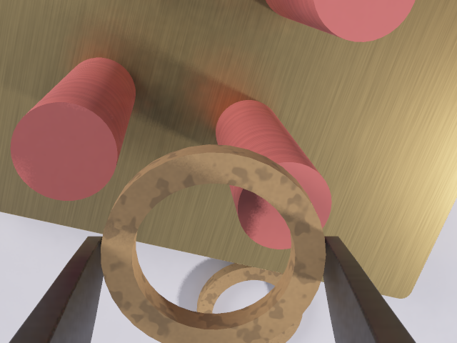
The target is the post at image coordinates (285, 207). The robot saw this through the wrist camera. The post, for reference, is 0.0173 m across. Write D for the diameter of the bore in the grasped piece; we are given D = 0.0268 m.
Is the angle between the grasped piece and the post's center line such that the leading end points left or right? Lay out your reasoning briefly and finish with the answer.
Leading end at [213, 246]
10 mm back along its center line: [213, 276]
If it were straight, that would be at [218, 278]
The difference has a component of 4.2 px left
At about 6.46 px/mm, that's 4.2 / 6.46 = 0.7 mm
Its tail end leans asin(0.7 / 10) = 4° that way, so its leading end points right
Final answer: right
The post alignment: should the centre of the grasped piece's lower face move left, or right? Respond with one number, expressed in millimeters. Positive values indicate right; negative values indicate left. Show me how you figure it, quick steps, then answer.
Leading end at [213, 246], post at [285, 207]
Gap along the axis ≈ 5.1 mm
Pushed straight on, it lands at [211, 233]
Its miss has a component of 77.8 px left
Scale that way ≈ 5.51 px/mm
Offset = 77.8 / 5.51 = 14.1 mm
Final answer: 14.1
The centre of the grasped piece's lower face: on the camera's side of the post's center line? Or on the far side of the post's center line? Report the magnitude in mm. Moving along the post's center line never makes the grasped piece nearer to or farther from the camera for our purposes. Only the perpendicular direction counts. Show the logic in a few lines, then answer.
Leading end at [213, 246], post at [285, 207]
Gap along the axis ≈ 5.1 mm
Pushed straight on, it lands at [211, 233]
Its miss has a component of 2.7 px away from the camera
Scale that way ≈ 4.94 px/mm
Offset = 2.7 / 4.94 = 0.5 mm
Final answer: far side, 0.5 mm
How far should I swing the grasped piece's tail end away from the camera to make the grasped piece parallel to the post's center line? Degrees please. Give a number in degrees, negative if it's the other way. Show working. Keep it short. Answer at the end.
If it were straight, the grasped piece would be seen about 29° from end-on
It's seen about 27° from end-on
Its tail end leans 29 - 27 = 2° towards the camera, so its leading end points away from the camera
Final answer: 2
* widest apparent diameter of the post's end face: 95 px
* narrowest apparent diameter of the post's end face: 85 px
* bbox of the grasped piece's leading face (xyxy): [107, 144, 320, 336]
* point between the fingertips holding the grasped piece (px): [213, 246]
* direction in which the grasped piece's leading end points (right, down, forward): [-0.03, -0.32, 0.95]
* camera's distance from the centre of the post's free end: 9.5 cm
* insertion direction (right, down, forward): [-0.10, -0.35, 0.93]
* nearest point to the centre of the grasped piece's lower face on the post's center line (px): [291, 219]
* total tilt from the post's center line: 5 degrees
